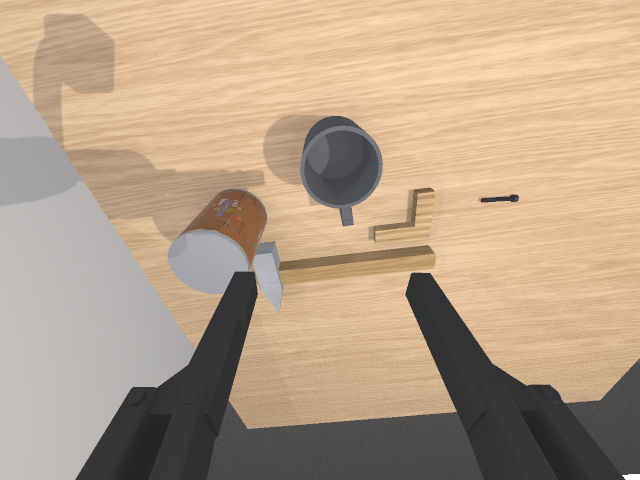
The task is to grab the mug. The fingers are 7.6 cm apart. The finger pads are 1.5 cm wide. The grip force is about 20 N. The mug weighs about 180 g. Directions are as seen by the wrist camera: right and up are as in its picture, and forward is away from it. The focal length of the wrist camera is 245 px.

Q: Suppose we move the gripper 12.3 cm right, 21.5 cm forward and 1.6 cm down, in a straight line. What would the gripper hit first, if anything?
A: Nothing
